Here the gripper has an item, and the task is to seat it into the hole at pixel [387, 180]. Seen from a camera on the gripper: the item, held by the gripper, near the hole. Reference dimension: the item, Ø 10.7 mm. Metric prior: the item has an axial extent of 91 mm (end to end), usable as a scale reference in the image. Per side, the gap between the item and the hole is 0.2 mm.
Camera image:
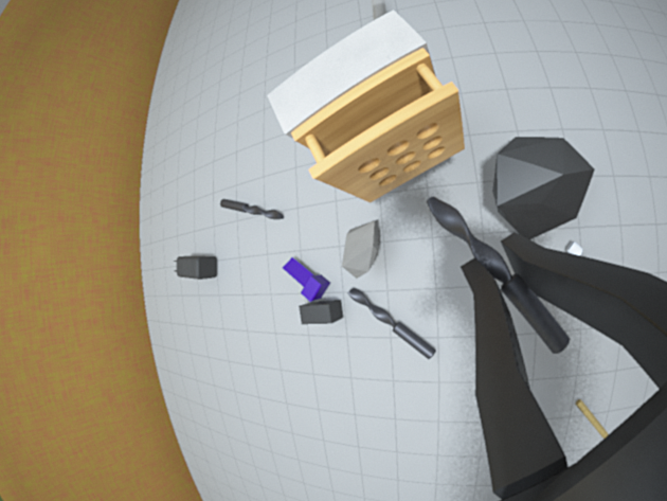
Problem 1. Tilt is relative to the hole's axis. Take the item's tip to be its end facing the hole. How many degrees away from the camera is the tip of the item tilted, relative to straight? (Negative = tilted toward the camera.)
5°
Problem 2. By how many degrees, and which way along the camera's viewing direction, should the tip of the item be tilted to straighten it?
5° toward the camera
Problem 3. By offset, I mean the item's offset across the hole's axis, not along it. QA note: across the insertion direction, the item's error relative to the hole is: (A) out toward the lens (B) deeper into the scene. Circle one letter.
A
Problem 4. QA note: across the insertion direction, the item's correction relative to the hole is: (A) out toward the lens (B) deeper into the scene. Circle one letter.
B
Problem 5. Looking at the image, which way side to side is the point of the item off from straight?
Left
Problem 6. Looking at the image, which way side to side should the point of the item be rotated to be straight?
Right
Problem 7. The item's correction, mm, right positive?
-14.7 mm
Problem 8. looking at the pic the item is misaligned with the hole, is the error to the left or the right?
to the right
